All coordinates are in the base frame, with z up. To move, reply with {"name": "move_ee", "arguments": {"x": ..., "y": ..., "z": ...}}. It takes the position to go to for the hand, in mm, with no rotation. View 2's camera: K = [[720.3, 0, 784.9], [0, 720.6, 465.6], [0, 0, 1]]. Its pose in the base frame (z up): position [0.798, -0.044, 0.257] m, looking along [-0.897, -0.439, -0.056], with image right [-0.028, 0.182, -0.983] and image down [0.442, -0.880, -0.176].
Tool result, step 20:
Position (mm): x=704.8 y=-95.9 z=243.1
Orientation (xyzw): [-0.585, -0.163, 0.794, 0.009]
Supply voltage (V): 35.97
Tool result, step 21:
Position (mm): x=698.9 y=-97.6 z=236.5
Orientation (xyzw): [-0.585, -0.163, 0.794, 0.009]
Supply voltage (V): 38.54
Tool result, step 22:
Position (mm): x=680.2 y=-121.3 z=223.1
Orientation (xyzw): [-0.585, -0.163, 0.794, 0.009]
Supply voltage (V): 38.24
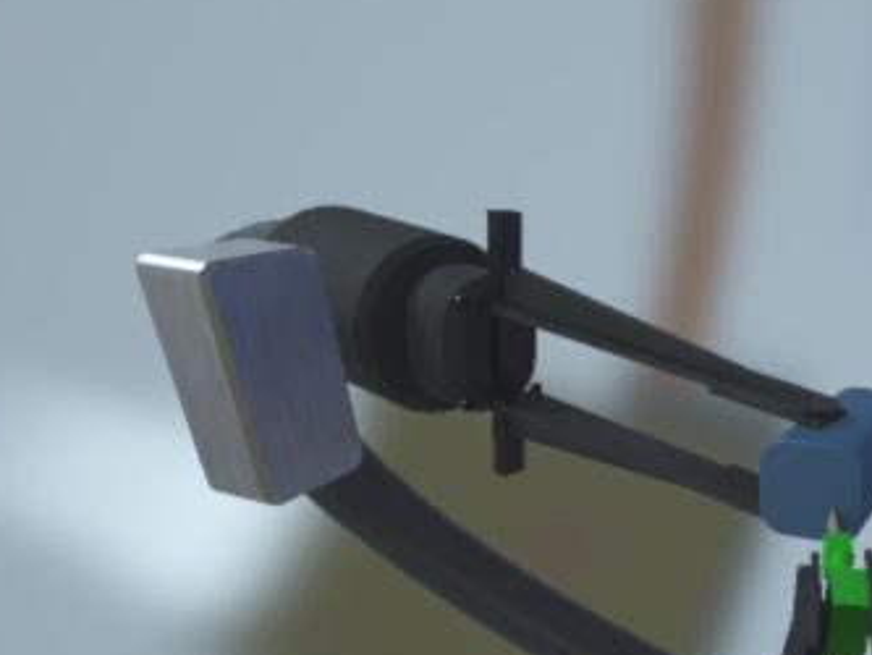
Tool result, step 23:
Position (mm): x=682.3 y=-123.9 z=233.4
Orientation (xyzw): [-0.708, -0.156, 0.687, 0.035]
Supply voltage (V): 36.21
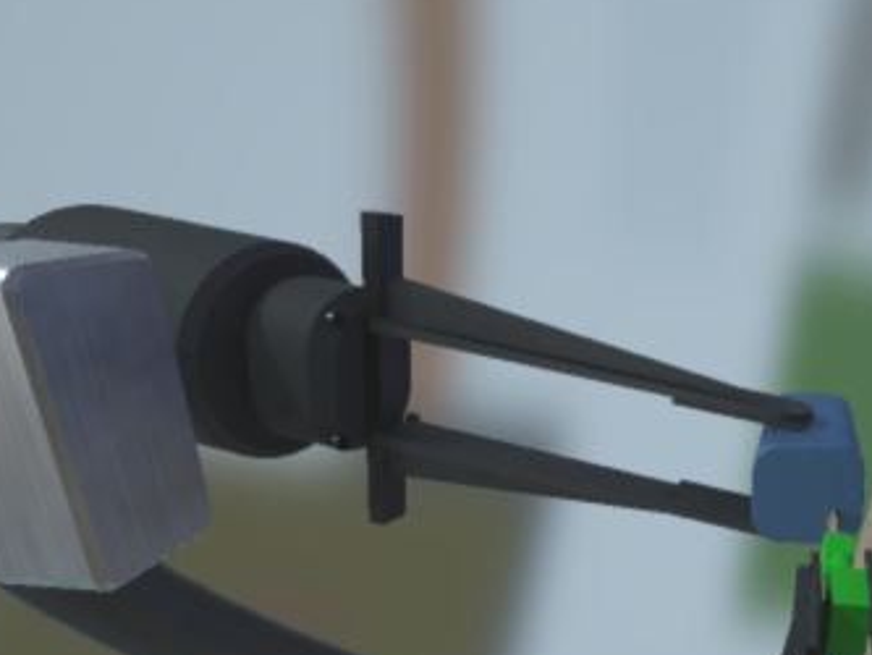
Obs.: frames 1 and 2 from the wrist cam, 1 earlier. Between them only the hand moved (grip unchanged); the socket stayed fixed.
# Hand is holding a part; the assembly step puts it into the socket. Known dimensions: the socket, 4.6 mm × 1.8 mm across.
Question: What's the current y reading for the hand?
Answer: -123.9 mm
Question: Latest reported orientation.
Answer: [-0.708, -0.156, 0.687, 0.035]
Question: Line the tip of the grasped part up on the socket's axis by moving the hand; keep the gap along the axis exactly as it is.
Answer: {"name": "move_ee", "arguments": {"x": 682.4, "y": -124.3, "z": 232.4}}
